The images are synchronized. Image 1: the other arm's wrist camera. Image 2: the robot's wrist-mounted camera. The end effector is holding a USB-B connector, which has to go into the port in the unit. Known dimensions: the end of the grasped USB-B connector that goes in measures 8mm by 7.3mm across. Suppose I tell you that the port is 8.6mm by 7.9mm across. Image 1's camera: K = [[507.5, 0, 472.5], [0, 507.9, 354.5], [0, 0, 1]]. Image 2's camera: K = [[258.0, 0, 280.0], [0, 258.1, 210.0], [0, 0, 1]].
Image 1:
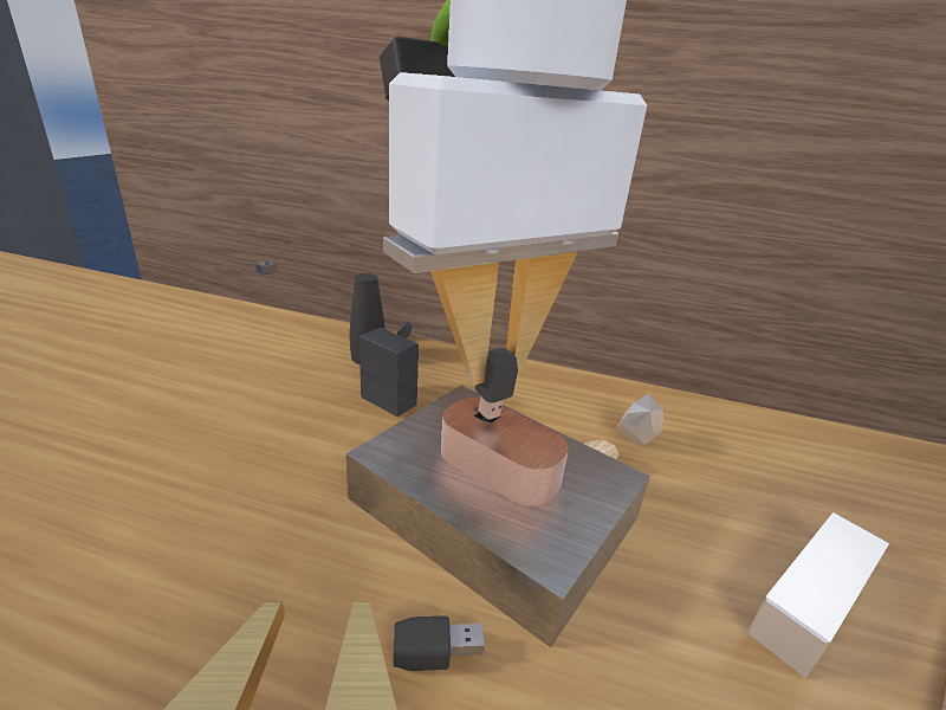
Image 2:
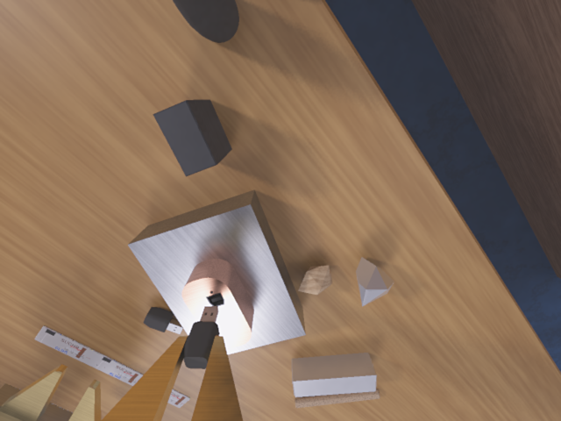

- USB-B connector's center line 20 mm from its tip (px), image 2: (202, 341)
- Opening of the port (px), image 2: (216, 300)
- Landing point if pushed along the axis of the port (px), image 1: (489, 420)
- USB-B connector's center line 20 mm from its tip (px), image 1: (496, 377)
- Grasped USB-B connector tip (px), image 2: (212, 310)
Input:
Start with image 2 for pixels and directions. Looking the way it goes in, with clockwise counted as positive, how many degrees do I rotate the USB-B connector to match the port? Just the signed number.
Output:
-19
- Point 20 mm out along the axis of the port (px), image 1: (492, 377)
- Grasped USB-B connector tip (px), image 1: (490, 413)
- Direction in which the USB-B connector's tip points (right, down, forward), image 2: [0.03, -0.50, 0.86]
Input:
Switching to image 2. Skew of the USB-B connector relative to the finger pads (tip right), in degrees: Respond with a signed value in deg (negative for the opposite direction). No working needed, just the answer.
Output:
2
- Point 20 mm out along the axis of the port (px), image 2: (207, 327)
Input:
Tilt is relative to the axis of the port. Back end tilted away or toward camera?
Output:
away
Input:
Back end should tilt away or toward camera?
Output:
toward
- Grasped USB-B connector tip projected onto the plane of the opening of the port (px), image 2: (213, 304)
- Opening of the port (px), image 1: (488, 415)
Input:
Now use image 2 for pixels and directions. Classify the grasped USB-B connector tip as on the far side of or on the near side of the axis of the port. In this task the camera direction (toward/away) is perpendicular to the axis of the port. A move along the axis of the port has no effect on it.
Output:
Far side
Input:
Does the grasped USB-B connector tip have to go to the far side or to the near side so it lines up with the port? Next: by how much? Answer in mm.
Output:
Near side, 3.9 mm
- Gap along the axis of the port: 4.1 mm
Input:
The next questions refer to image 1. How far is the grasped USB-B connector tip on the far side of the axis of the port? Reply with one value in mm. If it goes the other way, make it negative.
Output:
-3.9
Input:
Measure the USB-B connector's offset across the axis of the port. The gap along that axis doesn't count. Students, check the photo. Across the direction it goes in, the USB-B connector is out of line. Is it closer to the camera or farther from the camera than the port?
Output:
Closer
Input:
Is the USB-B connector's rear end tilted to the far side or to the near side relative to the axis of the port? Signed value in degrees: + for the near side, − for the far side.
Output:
6
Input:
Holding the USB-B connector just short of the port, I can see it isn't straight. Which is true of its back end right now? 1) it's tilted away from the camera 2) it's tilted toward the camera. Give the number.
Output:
2
